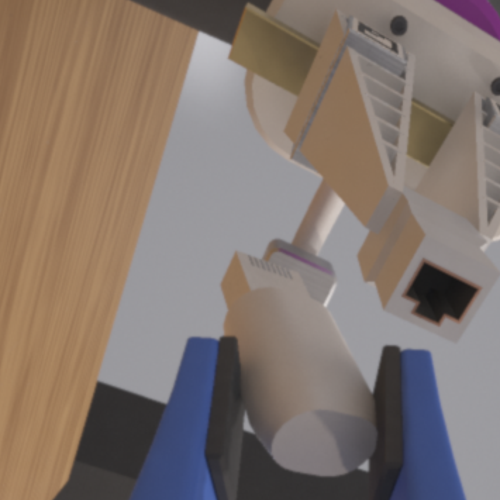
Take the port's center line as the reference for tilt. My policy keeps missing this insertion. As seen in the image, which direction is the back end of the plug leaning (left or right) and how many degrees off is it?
Right, 10 degrees
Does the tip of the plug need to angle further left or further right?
Further right
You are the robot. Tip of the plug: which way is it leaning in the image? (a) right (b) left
b
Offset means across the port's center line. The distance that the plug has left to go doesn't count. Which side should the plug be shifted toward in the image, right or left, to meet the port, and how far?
Right, 30.9 mm
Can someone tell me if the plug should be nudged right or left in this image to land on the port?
It should be nudged right.
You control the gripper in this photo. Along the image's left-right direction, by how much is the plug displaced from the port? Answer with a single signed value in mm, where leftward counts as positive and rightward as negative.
+30.9 mm
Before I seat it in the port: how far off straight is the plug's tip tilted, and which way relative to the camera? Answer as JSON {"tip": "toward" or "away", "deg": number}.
{"tip": "toward", "deg": 14}
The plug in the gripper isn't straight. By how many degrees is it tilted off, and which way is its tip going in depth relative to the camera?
14°, tip toward the camera
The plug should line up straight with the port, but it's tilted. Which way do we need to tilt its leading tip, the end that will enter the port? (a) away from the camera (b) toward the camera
a
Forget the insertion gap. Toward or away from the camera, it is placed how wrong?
Too much toward the camera
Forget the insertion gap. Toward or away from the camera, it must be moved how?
Away from the camera
